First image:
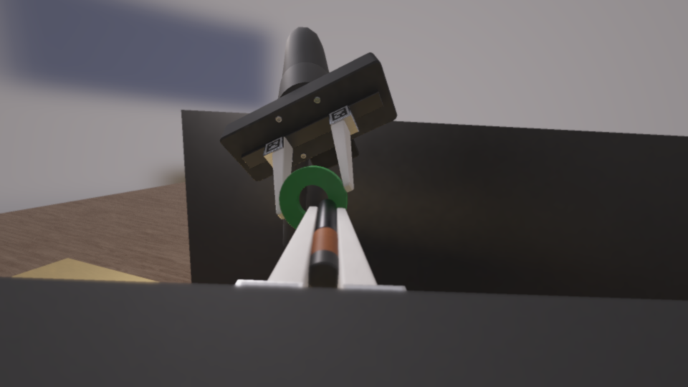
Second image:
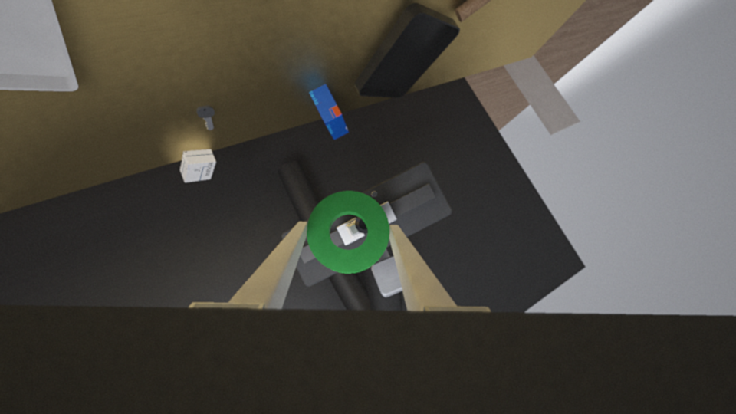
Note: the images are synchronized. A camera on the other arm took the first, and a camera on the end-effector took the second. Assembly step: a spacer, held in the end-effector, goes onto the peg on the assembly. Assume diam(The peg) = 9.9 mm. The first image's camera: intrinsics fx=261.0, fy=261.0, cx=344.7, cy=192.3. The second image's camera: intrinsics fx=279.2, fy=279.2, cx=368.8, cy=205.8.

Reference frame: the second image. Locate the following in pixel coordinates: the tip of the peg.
[364, 223]

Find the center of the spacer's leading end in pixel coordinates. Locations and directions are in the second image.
[348, 232]

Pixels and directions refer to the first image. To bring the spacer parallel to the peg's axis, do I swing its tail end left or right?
left

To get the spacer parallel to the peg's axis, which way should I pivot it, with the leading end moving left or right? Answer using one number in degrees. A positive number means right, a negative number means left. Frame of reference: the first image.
8

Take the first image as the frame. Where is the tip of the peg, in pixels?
[327, 206]

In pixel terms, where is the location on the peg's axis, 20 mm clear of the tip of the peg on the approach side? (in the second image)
[363, 223]

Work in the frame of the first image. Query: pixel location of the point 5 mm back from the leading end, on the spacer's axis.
[314, 199]

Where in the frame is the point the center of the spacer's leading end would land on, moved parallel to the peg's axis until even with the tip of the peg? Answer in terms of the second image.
[349, 232]

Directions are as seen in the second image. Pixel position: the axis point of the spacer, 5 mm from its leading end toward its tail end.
[348, 230]

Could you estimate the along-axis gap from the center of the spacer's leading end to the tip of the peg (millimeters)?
5

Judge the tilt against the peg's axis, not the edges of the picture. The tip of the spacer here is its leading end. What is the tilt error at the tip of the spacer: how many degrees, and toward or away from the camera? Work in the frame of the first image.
10° toward the camera

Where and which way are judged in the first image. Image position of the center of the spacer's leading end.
[312, 201]

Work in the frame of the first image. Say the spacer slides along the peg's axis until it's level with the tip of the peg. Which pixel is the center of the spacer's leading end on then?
[311, 204]

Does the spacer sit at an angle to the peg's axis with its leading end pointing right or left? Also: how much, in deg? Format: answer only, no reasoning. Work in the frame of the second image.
2° left
